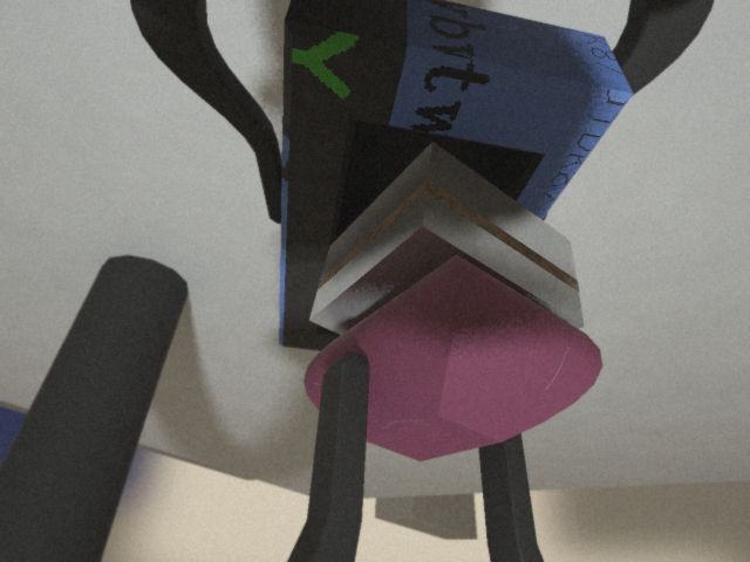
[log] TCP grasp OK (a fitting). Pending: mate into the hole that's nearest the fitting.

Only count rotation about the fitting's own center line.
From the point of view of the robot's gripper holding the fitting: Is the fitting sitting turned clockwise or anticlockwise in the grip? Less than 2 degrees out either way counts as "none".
none
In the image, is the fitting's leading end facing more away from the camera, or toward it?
Away
